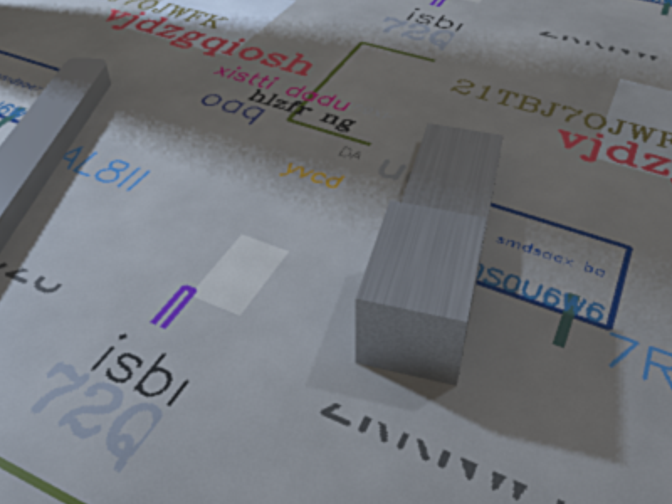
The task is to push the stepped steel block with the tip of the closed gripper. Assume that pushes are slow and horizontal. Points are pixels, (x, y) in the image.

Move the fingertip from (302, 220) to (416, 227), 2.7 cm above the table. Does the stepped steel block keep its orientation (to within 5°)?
Yes.

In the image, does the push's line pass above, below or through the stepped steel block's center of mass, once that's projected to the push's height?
Through it

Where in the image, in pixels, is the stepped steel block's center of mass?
(433, 250)

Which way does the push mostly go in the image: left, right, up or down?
right
